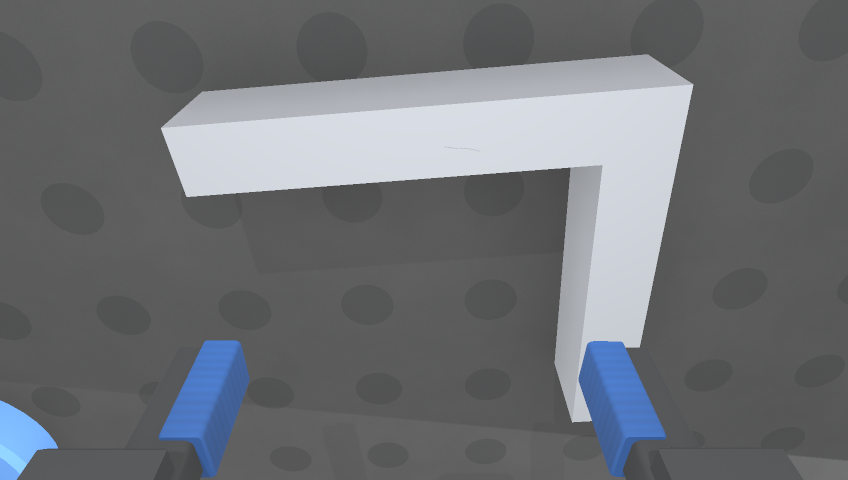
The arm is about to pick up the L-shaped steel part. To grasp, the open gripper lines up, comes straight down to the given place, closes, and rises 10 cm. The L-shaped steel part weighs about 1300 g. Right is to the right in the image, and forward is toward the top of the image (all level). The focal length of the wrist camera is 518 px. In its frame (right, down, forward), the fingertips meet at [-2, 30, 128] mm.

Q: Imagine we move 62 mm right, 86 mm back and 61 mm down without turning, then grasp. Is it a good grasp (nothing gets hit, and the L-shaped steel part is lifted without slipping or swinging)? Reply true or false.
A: false
